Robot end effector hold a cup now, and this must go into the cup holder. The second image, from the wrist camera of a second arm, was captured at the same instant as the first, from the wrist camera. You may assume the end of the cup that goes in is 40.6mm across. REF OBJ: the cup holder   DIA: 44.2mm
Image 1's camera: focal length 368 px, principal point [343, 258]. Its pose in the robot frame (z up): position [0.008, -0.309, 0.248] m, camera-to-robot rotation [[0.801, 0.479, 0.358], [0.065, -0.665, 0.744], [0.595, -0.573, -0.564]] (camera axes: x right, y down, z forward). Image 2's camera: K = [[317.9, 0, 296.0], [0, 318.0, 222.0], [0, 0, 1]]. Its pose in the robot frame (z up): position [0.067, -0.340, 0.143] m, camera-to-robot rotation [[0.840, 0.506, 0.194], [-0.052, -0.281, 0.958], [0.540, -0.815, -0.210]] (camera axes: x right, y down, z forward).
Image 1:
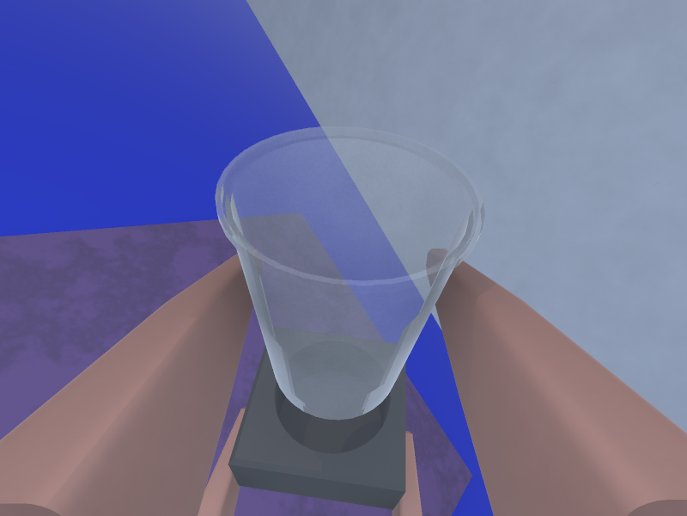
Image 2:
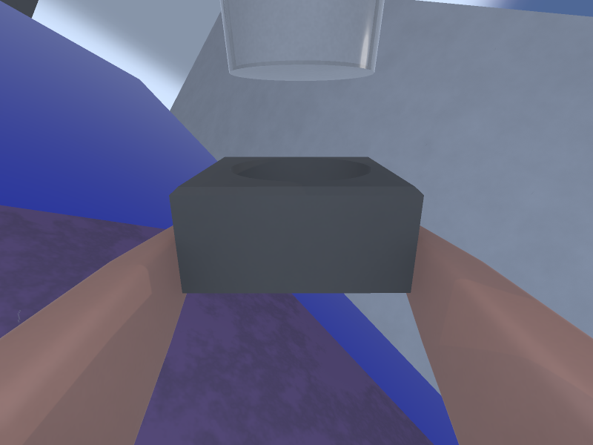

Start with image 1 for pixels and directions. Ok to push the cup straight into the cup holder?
Yes. It's lined up and straight, so guide it straight in.
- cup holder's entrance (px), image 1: [332, 390]
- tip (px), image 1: [336, 356]
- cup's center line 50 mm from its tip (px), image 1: [346, 245]
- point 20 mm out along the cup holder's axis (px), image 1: [335, 364]
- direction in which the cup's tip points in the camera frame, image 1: [-0.06, 0.71, 0.70]
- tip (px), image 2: [301, 74]
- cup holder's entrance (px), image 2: [300, 167]
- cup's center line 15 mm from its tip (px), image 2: [301, 13]
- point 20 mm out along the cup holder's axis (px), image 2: [301, 99]
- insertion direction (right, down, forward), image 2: [0.00, 0.94, 0.33]
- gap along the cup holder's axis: 26.6 mm
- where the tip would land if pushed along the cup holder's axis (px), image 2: [301, 167]
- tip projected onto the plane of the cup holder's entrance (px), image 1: [332, 393]
